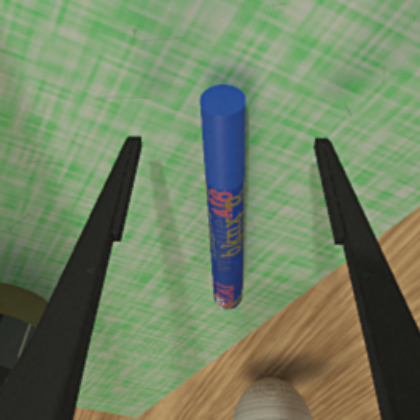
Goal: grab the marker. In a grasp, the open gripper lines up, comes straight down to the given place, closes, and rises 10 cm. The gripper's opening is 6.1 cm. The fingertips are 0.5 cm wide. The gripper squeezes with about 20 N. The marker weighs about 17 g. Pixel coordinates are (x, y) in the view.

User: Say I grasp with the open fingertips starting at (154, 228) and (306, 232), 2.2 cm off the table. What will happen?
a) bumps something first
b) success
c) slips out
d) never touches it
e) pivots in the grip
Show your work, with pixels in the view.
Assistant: Way in: clear.
Between the pads: nothing. They close 0.5 cm short of it.
Answer: d
